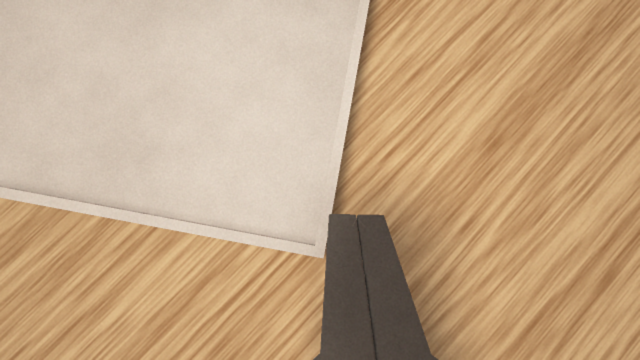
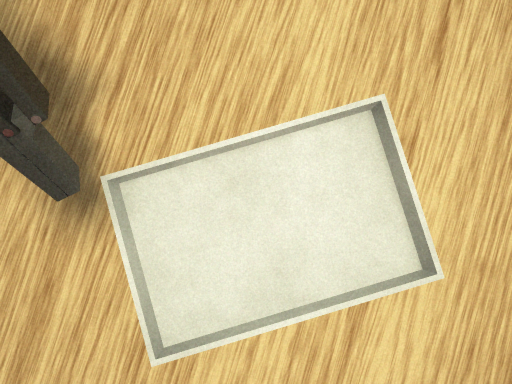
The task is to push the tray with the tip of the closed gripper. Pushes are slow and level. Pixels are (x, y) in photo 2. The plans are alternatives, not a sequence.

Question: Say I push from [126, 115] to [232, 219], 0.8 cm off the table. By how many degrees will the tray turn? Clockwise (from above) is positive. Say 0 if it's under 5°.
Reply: -14

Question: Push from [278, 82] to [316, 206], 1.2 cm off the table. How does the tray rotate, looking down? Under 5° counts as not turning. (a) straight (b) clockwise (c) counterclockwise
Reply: b

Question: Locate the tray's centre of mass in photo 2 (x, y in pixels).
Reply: [269, 226]

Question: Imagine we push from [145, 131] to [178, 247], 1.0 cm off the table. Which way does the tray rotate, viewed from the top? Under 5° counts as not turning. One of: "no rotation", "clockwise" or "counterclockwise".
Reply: counterclockwise

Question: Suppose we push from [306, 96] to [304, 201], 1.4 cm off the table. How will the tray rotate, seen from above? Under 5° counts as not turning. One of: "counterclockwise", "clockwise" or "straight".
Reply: clockwise

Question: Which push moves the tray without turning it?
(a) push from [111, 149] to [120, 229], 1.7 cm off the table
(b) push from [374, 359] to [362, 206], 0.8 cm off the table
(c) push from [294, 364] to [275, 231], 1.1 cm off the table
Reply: (c)
